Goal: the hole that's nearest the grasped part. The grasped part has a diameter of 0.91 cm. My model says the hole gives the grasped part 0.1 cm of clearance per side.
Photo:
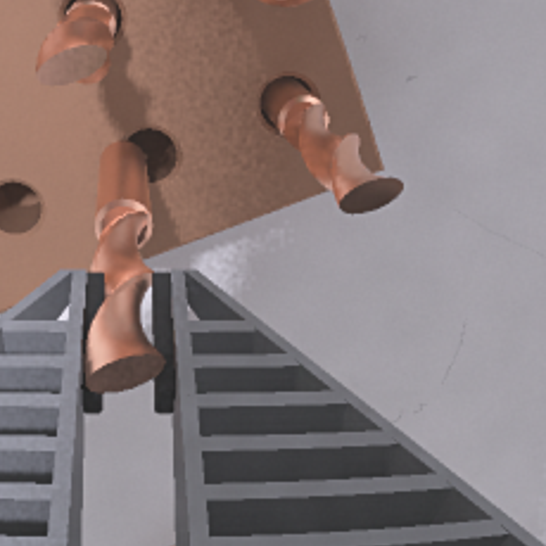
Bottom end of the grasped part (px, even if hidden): (122, 162)
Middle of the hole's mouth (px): (149, 157)
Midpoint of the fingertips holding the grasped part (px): (128, 283)
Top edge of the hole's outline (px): (149, 129)
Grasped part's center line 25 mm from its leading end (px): (123, 204)
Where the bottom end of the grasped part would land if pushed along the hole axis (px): (122, 161)
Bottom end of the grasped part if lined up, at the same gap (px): (149, 157)

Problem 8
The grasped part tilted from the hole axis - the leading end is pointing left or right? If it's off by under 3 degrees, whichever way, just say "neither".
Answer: neither

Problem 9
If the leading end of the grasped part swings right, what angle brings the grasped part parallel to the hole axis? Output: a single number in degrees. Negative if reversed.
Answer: 1

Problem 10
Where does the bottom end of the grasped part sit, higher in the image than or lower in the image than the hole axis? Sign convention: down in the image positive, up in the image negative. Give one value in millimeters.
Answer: 0.9

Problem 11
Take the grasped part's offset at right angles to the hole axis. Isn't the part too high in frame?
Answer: No

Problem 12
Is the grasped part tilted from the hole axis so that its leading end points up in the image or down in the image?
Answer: Up

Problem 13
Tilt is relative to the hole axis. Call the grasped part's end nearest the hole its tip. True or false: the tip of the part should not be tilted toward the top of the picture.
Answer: True

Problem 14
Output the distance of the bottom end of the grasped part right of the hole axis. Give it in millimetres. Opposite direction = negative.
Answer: -5.2

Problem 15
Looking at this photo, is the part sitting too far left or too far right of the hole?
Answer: It's sitting too far left.
